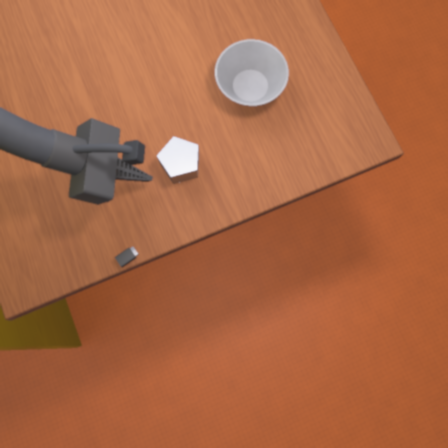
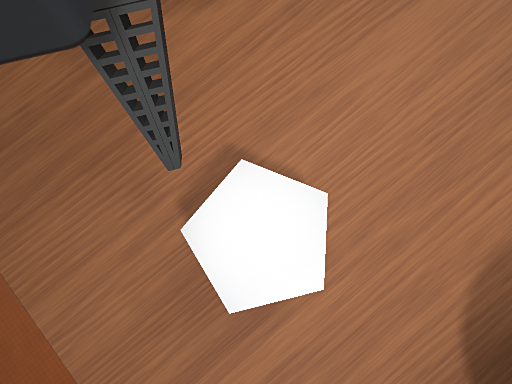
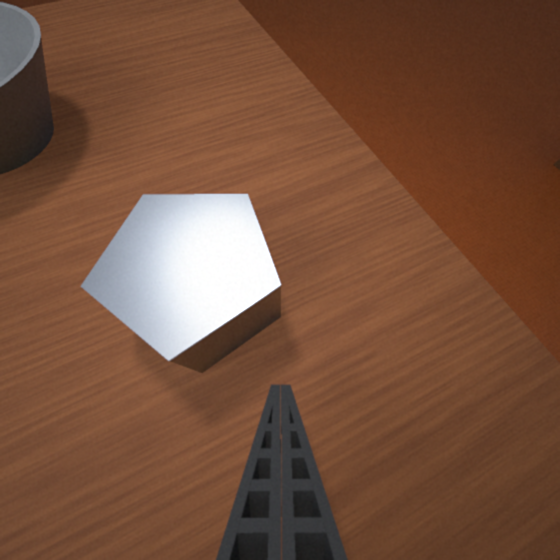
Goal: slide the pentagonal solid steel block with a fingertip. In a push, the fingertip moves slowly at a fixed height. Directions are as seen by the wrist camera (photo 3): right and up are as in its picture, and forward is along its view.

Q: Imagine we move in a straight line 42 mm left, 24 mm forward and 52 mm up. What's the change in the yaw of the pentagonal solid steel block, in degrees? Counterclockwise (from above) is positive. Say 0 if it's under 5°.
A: 0
